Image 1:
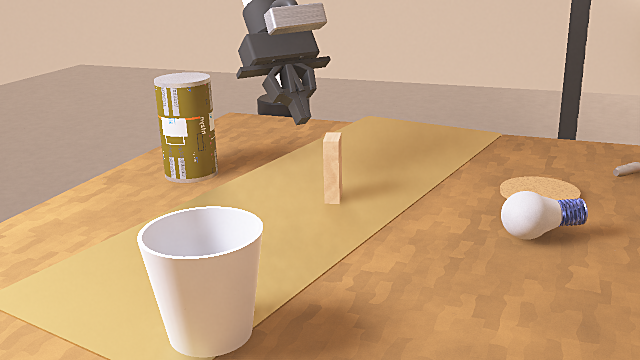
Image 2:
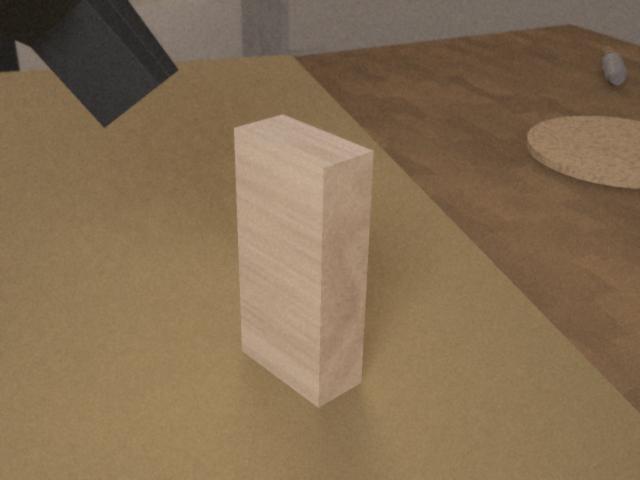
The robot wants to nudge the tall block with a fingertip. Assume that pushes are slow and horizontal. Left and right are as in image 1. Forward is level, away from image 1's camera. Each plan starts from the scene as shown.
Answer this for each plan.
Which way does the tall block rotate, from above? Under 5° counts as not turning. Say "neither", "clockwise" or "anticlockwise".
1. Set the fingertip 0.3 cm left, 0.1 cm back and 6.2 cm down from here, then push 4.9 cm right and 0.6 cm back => clockwise
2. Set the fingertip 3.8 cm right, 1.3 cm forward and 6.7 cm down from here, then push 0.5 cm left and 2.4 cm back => neither
